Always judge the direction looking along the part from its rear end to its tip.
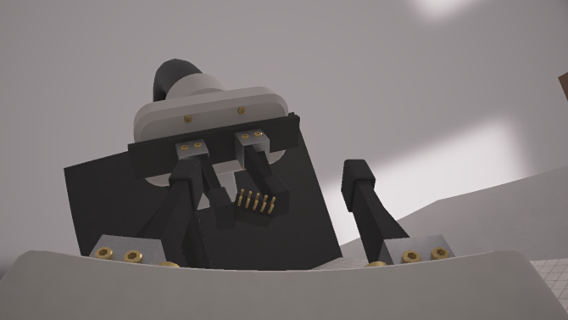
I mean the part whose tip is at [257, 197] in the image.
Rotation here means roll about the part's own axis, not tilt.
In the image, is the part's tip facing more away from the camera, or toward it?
toward
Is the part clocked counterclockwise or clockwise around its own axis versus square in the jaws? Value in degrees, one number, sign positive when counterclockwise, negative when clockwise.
+30
